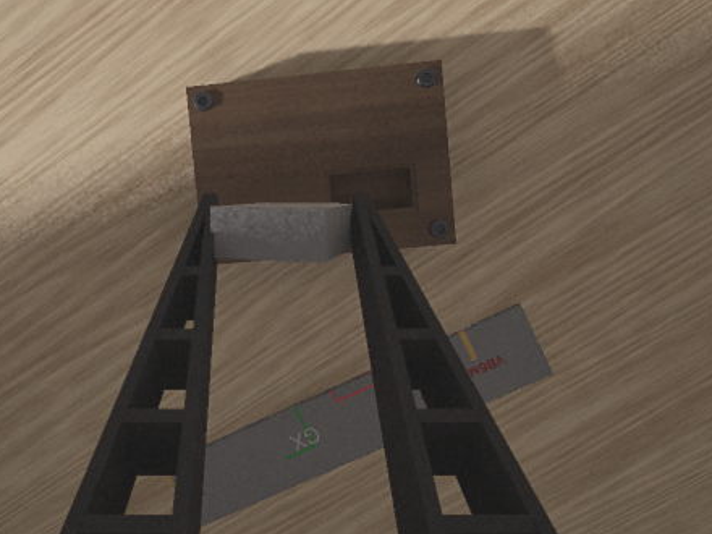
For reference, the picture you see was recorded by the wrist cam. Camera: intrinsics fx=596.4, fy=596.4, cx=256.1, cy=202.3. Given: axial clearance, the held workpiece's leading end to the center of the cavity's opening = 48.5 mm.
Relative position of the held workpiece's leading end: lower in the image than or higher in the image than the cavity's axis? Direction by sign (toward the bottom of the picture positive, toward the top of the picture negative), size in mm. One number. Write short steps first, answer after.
Leading end at (310, 223), cavity at (371, 191)
Gap along the axis ≈ 48.5 mm
Pushed straight in, it lands at (306, 211)
Its miss has a component of 20.0 px toward the bottom of the picture
Scale that way ≈ 3.01 px/mm
Offset = 20.0 / 3.01 = 6.6 mm
Answer: 6.6
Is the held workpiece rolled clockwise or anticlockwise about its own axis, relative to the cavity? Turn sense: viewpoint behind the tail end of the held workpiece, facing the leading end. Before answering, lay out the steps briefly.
Across its leading end, its midline runs from (310, 244) to (310, 203)
Matched to the cavity, that would run from (312, 244) to (308, 203)
So it's rolled about 5° clockwise
Answer: clockwise
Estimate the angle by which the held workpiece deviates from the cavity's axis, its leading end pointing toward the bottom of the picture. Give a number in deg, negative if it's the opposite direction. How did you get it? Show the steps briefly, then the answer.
Leading end at (310, 223)
30 mm back along its center line: (272, 232)
If it were straight, that would be at (315, 237)
The difference has a component of 3.8 px toward the top of the picture
At about 4.9 px/mm, that's 3.8 / 4.9 = 0.8 mm
Its tail end leans asin(0.8 / 30) = 2° that way, so its leading end points toward the bottom of the picture
Answer: 2
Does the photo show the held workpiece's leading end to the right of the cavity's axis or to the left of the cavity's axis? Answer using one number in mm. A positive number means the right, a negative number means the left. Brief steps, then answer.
Leading end at (310, 223), cavity at (371, 191)
Gap along the axis ≈ 48.5 mm
Pushed straight in, it lands at (306, 211)
Its miss has a component of 65.3 px to the left
Scale that way ≈ 3.03 px/mm
Offset = 65.3 / 3.03 = 21.6 mm
Answer: -21.6
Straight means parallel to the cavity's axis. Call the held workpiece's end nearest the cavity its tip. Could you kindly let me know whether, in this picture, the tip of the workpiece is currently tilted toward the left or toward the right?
The tip is tilted toward the right.
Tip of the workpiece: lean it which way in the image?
Left
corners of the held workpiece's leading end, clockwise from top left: (266, 202), (357, 203), (357, 246), (266, 243)
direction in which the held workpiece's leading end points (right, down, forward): [0.35, -0.02, 0.94]
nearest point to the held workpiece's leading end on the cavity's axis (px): (397, 197)
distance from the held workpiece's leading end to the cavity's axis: 22.5 mm
